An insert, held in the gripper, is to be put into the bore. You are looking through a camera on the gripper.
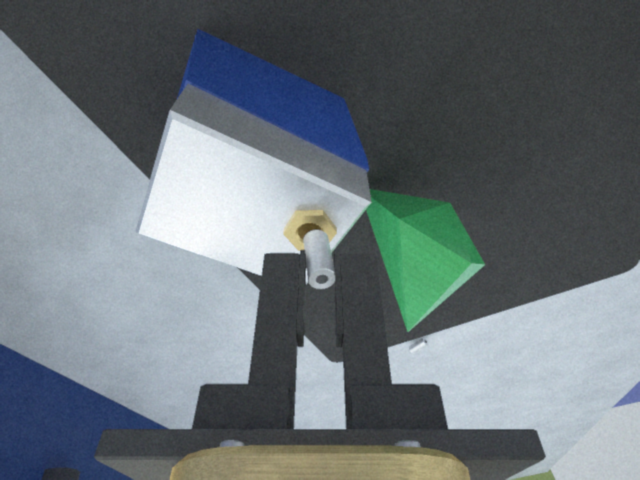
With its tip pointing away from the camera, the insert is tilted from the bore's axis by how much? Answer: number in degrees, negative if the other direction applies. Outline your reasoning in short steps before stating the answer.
If it were straight, the insert would be seen about 43° from end-on
It's seen about 39° from end-on
Its rear end leans 43 - 39 = 4° nearer to the camera, so its tip points further from the camera
Answer: 4
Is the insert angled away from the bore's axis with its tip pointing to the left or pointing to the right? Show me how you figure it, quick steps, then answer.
Tip at (316, 240)
10 mm back along its center line: (318, 258)
If it were straight, that would be at (315, 260)
The difference has a component of 3.1 px to the right
At about 2.97 px/mm, that's 3.1 / 2.97 = 1.0 mm
Its rear end leans asin(1.0 / 10) = 6° that way, so its tip points to the left
Answer: Left
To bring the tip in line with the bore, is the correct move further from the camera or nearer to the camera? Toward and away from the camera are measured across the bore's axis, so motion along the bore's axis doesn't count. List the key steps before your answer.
Tip at (316, 240), bore at (309, 233)
Gap along the axis ≈ 6.0 mm
Pushed straight in, it lands at (316, 229)
Its miss has a component of 4.8 px nearer to the camera
Scale that way ≈ 2.02 px/mm
Offset = 4.8 / 2.02 = 2.4 mm
Answer: Further
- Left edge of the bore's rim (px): (297, 233)
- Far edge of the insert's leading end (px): (315, 249)
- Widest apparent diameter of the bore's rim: 25 px
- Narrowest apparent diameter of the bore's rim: 18 px
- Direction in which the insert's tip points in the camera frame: [-0.10, -0.63, 0.77]
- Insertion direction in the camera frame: [0.00, -0.68, 0.73]
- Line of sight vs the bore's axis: 42°
